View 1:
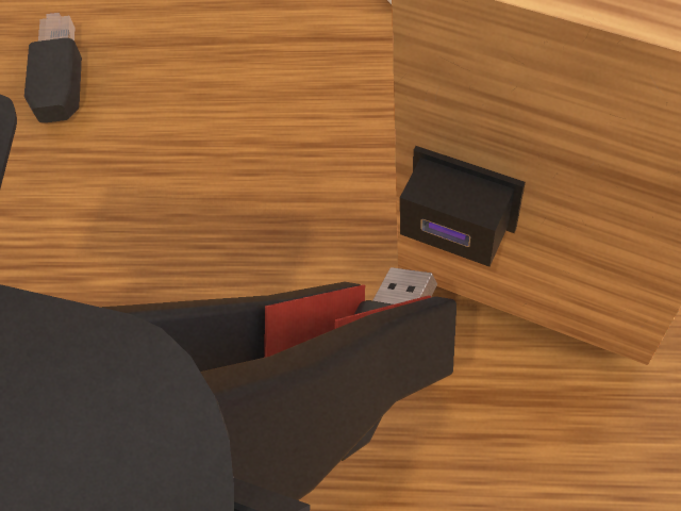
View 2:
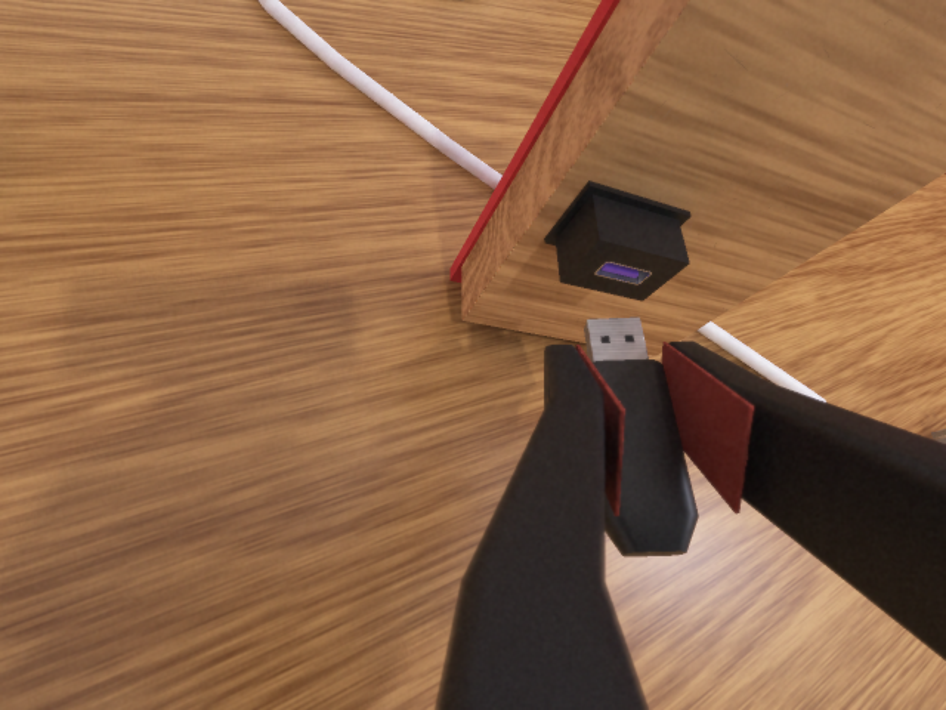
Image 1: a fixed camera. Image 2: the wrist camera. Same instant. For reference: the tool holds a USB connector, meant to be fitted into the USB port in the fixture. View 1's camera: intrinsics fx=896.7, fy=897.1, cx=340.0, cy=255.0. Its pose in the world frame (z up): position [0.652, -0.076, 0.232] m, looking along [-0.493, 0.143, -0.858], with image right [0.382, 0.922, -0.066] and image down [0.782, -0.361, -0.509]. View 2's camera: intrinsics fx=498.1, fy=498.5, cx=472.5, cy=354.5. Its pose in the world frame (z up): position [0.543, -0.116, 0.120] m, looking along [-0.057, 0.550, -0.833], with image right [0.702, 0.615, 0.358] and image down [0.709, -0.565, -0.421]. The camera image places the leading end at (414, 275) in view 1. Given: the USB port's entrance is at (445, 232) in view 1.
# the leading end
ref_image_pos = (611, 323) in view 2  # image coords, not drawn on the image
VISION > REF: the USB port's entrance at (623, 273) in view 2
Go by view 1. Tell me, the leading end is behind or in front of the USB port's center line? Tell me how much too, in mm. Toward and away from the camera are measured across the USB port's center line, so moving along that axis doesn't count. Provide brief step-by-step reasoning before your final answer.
View 1: leading end at (414, 275), USB port at (445, 232)
View 2: leading end at (611, 323), USB port at (623, 273)
Let g be the gap along the axis, d the offset away from view 1's camera, and s the offset to the right in view 1
s ≈ -2.3 mm
In view 1 it looks 12.6 mm out along the axis: 0.86 g + 0.5 d = 12.6
In view 2 it looks -4.5 mm across the axis (right is positive): -0.8 d + 0.6 s = -4.5
Solving: g = 12.4 mm, d = 3.9 mm
Answer: 3.9 mm behind
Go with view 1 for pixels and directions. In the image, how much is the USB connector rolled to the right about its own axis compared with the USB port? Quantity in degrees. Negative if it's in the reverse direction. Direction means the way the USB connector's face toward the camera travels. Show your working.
Across its leading end, its midline runs from (393, 272) to (435, 278)
Matched to the USB port, that would run from (391, 266) to (436, 284)
So it's rolled about 23° to the left
Answer: -23
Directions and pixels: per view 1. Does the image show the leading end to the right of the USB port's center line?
no
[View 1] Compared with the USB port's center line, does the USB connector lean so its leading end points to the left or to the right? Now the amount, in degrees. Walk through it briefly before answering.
Leading end at (414, 275)
10 mm back along its center line: (397, 307)
If it were straight, that would be at (397, 308)
The difference has a component of 1.0 px to the left
At about 4.19 px/mm, that's 1.0 / 4.19 = 0.2 mm
Its tail end leans asin(0.2 / 10) = 1° that way, so its leading end points to the right
Answer: 1° right
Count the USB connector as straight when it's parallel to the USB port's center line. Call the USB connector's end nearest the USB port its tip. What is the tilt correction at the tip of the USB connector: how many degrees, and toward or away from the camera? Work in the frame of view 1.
3° toward the camera
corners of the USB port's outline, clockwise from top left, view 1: (422, 219), (469, 236), (468, 246), (422, 229)
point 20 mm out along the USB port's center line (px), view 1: (413, 298)
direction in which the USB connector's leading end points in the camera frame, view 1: [0.44, -0.76, 0.48]
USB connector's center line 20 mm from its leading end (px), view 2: (626, 403)
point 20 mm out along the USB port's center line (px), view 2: (636, 348)
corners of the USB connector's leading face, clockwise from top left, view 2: (586, 318), (640, 316), (635, 327), (583, 329)
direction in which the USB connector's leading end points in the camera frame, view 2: [-0.02, -0.87, 0.49]
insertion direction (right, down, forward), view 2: [-0.01, -0.89, 0.45]
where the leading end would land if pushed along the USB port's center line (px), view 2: (604, 278)
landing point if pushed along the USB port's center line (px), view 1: (433, 235)
